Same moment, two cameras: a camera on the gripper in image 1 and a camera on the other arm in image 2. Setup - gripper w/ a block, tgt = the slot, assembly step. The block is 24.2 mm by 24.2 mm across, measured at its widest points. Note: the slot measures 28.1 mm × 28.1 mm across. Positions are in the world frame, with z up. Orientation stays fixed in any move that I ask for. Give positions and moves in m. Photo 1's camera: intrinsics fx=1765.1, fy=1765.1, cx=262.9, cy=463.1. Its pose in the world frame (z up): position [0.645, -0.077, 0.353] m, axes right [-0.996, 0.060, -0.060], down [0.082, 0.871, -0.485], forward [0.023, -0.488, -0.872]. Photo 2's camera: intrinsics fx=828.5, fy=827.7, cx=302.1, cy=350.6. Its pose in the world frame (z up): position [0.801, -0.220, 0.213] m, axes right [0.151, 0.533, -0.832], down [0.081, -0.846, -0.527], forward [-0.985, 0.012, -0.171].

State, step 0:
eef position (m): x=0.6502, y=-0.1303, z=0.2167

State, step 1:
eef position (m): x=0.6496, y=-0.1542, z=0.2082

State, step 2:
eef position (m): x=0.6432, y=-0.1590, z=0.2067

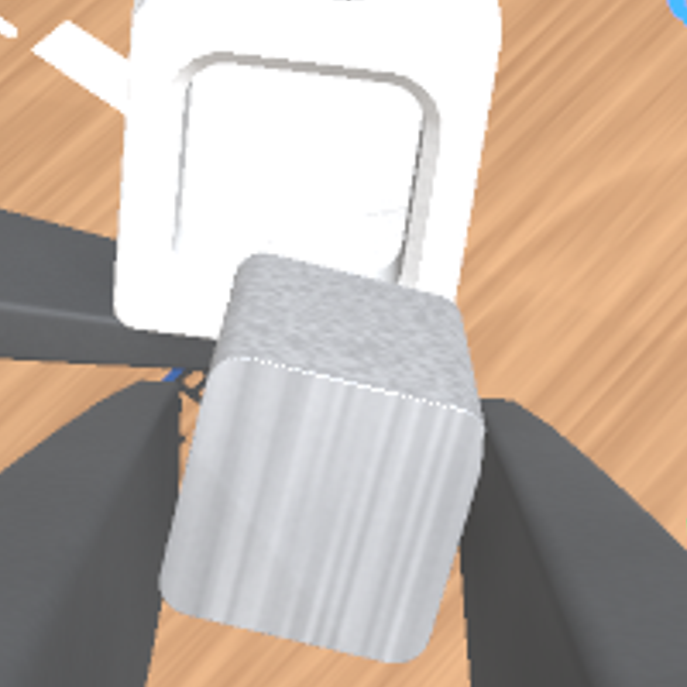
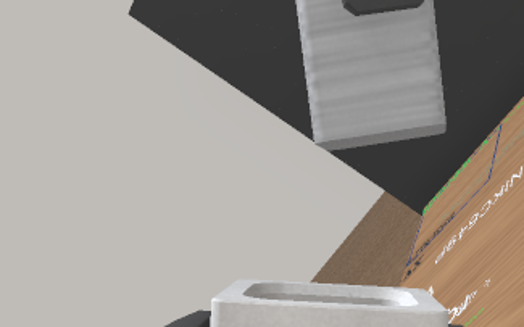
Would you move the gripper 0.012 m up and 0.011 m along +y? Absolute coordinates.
x=0.6432, y=-0.1480, z=0.2187
